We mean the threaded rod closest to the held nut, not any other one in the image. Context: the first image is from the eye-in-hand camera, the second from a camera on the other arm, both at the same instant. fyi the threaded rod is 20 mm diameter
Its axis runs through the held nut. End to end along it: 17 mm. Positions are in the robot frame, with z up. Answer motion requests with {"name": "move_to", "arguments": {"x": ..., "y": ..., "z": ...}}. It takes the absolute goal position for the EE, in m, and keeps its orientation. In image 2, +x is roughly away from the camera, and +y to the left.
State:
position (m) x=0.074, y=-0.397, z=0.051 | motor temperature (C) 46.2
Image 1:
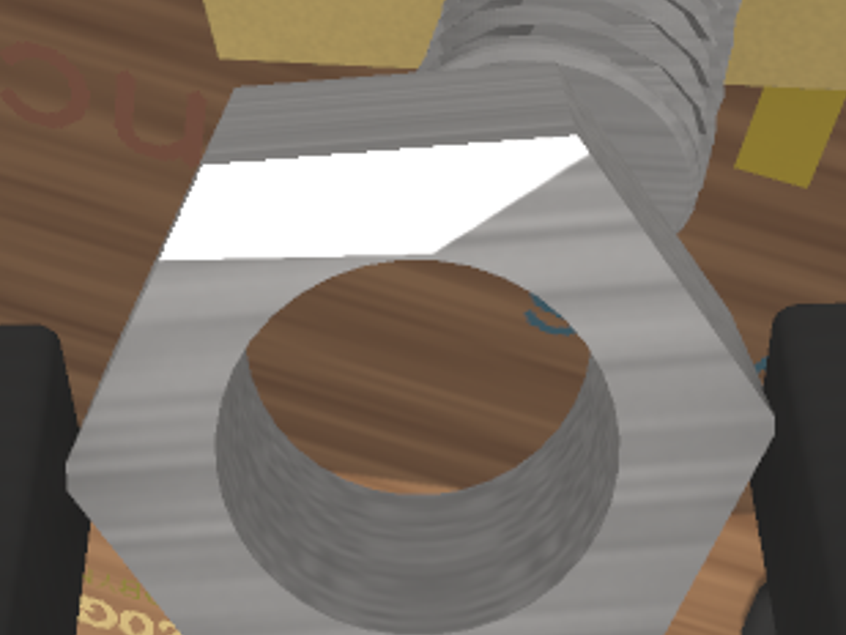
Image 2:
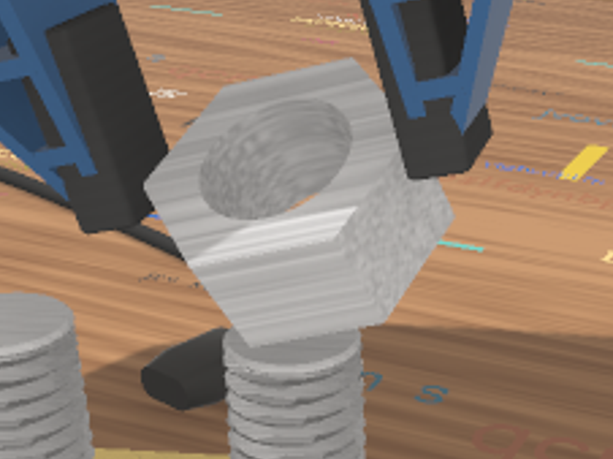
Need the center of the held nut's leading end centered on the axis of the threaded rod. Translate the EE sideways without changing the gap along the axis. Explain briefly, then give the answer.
Now at x=0.074, y=-0.397, z=0.051
Move by x=-0.001, y=0.005, z=0.000
x: 0.074 - 0.001 = 0.073
y: -0.397 + 0.005 = -0.392
z: 0.051 + 0.000 = 0.051
=> {"name": "move_to", "arguments": {"x": 0.073, "y": -0.392, "z": 0.051}}
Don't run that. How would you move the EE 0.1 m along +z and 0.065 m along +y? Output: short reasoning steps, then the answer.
Now at x=0.074, y=-0.397, z=0.051
Move by x=0.000, y=0.065, z=0.100
x: 0.074 + 0.000 = 0.074
y: -0.397 + 0.065 = -0.332
z: 0.051 + 0.100 = 0.151
=> {"name": "move_to", "arguments": {"x": 0.074, "y": -0.332, "z": 0.151}}
